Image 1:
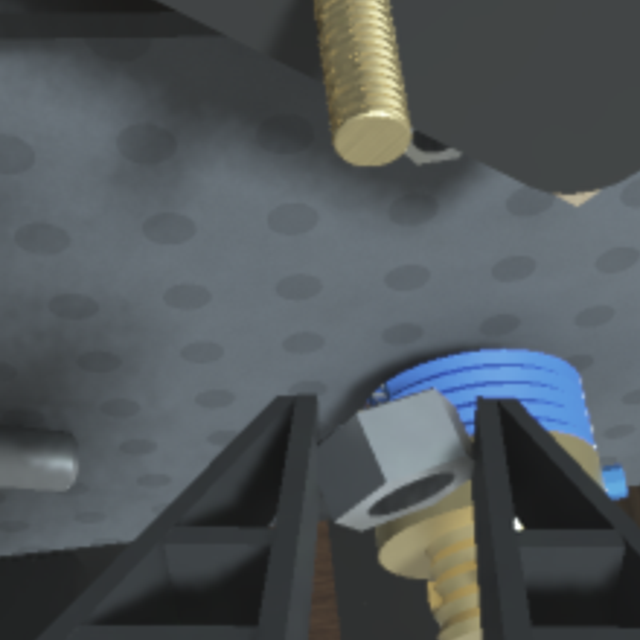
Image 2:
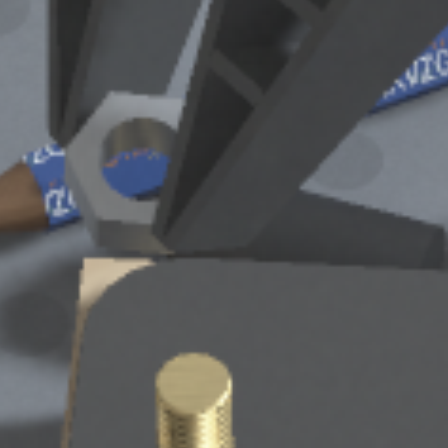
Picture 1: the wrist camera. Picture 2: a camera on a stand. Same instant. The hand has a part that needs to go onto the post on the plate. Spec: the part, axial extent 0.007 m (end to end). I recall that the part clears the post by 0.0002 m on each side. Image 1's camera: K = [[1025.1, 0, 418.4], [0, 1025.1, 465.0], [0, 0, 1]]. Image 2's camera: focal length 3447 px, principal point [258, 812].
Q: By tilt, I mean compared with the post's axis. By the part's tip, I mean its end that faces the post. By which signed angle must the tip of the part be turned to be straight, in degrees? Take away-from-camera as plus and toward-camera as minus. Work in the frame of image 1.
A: +7°
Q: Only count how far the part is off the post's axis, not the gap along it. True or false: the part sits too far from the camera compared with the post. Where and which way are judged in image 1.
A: True
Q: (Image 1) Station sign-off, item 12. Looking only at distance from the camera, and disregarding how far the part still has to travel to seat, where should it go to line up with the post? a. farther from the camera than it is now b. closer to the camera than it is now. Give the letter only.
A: b
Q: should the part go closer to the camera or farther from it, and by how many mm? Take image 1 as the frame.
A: closer to the camera, 3 mm
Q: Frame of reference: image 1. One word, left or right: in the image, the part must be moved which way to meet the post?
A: right
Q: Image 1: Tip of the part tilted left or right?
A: Left
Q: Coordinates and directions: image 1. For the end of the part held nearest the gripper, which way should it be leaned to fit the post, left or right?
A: left
